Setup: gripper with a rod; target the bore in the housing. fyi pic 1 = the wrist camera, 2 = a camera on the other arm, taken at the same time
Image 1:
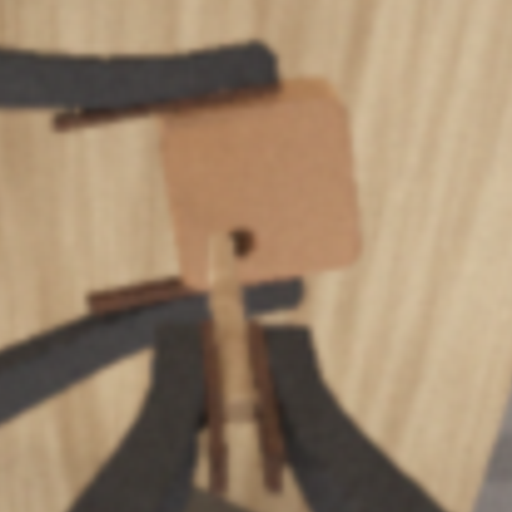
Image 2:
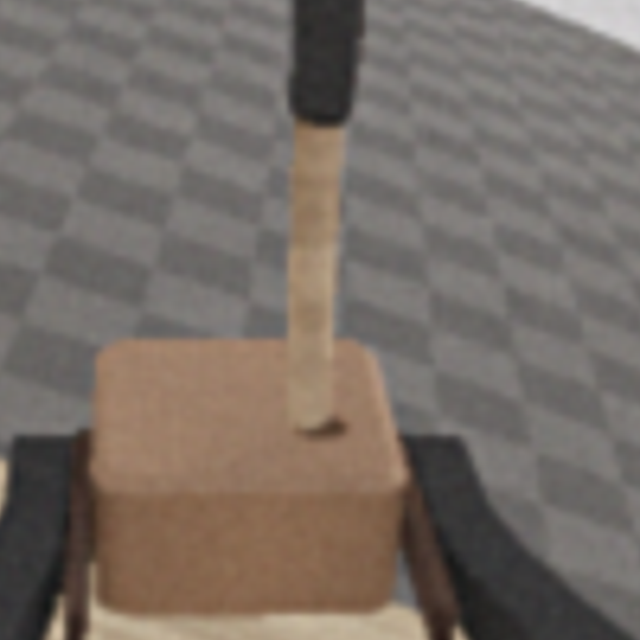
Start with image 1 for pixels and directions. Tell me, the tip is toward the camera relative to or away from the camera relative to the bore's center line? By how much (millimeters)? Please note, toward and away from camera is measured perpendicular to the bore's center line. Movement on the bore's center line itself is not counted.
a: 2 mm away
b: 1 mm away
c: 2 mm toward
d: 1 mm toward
c
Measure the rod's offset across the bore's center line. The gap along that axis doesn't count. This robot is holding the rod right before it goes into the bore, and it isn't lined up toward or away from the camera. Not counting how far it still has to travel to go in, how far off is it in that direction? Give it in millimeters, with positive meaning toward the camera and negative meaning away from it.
+2 mm
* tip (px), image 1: [219, 242]
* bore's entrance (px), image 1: [240, 244]
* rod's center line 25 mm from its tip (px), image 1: [226, 304]
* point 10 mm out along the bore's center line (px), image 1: [246, 267]
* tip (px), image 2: [305, 419]
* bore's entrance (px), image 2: [320, 424]
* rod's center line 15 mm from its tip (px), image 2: [311, 282]
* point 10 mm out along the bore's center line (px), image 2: [326, 336]
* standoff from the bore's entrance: 3 mm
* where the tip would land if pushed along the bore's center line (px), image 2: [304, 442]
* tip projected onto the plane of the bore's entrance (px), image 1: [218, 236]
